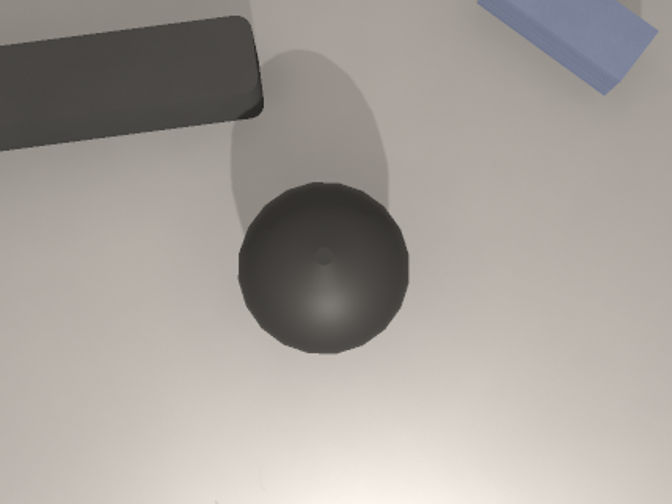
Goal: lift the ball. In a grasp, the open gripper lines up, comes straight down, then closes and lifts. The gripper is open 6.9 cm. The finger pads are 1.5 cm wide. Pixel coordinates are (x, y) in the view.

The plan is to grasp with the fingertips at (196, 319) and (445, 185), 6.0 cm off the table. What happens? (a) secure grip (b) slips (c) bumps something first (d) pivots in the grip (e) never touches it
e
